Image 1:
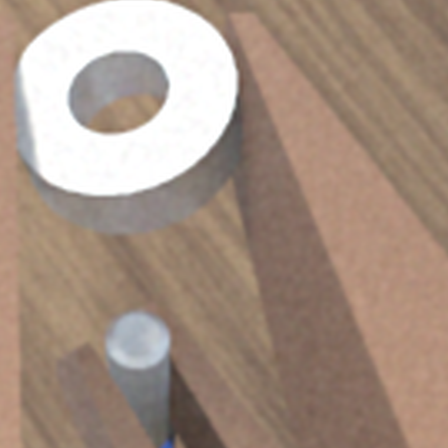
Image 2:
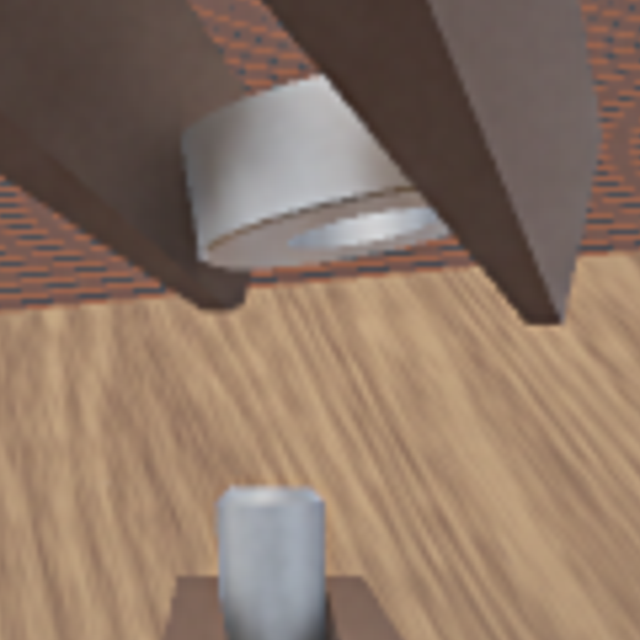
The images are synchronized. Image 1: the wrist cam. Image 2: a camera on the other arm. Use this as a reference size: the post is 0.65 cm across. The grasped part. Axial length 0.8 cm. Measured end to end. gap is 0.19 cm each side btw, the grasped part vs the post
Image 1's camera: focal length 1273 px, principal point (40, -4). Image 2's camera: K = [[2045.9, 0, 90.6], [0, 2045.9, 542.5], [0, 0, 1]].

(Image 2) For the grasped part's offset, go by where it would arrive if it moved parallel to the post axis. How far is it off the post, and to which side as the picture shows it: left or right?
6.0 mm to the right

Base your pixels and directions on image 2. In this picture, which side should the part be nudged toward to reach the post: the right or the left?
It should be nudged toward the left.

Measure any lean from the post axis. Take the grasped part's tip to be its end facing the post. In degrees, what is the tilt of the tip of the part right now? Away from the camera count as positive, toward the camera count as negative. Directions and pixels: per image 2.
-4°

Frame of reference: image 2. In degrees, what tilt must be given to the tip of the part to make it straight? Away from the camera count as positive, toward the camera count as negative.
+4°

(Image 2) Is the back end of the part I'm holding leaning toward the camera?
No.

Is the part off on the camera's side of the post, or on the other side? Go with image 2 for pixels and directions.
the other side

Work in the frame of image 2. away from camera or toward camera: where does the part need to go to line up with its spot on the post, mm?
toward camera, 11.2 mm

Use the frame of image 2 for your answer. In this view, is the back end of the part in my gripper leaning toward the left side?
Yes

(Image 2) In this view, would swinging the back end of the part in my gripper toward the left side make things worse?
Yes
